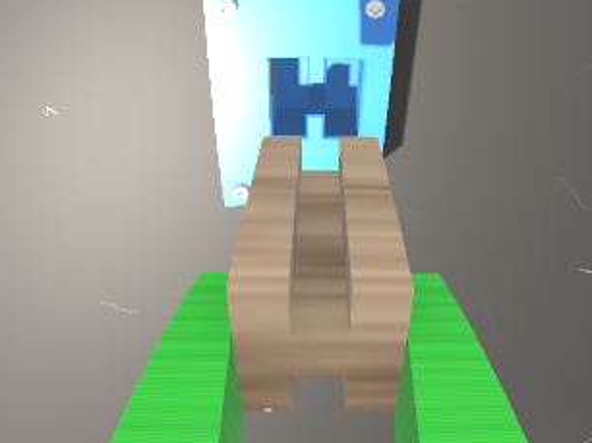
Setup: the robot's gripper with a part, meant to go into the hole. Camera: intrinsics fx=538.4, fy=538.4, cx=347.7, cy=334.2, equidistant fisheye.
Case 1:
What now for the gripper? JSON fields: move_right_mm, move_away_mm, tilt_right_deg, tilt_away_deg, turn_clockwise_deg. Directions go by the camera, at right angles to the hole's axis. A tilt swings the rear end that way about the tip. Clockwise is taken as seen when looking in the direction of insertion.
{"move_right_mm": -1.4, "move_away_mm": 3.4, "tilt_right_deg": 0, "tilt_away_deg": 10, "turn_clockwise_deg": 0}
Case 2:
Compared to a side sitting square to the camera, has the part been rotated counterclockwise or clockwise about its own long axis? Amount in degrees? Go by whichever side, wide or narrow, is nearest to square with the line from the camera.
0°
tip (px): [319, 186]
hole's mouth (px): [316, 99]
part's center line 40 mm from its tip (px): [319, 325]
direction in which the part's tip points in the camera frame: [-0.04, -0.67, 0.74]
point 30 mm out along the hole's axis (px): [313, 163]
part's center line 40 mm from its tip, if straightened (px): [317, 359]
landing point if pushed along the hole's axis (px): [321, 88]
